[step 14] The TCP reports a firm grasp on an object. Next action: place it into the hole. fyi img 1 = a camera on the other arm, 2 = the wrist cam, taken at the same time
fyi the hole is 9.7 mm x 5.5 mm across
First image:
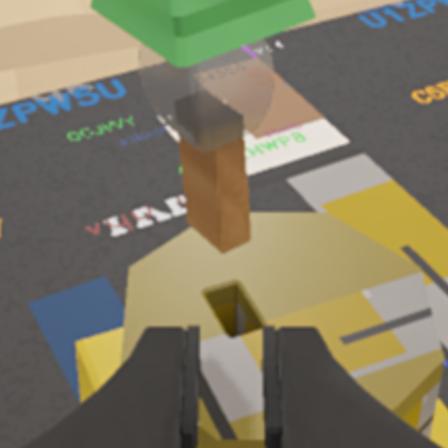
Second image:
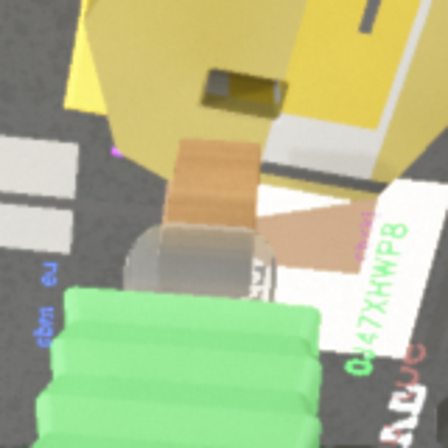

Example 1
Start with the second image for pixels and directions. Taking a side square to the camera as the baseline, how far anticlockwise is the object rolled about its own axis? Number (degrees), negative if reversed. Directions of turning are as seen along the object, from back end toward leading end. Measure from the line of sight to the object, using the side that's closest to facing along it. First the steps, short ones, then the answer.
Across its leading end, its midline runs from [181, 155] to [259, 160]
Square to the camera, that would run from [181, 152] to [259, 162]
So it's rolled about 5° anticlockwise
Final answer: 5
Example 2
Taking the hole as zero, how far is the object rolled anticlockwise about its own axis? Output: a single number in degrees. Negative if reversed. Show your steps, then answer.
Across its leading end, its midline runs from [181, 155] to [259, 160]
Matched to the hole, that would run from [182, 149] to [258, 166]
So it's rolled about 11° anticlockwise
Final answer: 11
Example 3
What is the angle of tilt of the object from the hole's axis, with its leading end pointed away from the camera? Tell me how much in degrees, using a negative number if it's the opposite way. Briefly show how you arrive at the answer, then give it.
If it were straight, the object would be seen about 34° from end-on
It's seen about 36° from end-on
Its back end leans 36 - 34 = 2° further from the camera, so its leading end points nearer to the camera
Final answer: -2
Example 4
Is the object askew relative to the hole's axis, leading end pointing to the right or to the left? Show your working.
Leading end at [220, 157]
30 mm back along its center line: [195, 348]
If it were straight, that would be at [223, 340]
The difference has a component of 28.6 px to the left
At about 10.95 px/mm, that's 28.6 / 10.95 = 2.6 mm
Its back end leans asin(2.6 / 30) = 5° that way, so its leading end points to the right
Final answer: Right
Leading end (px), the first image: [218, 232]
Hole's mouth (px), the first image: [233, 308]
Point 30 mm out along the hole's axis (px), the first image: [238, 135]
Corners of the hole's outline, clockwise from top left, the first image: [202, 291], [237, 280], [265, 325], [229, 337]
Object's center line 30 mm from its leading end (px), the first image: [202, 38]
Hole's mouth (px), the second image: [245, 96]
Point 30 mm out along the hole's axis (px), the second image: [252, 251]
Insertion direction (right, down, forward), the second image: [0.03, -0.54, 0.84]
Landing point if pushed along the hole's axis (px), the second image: [219, 100]
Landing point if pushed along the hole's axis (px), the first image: [217, 297]
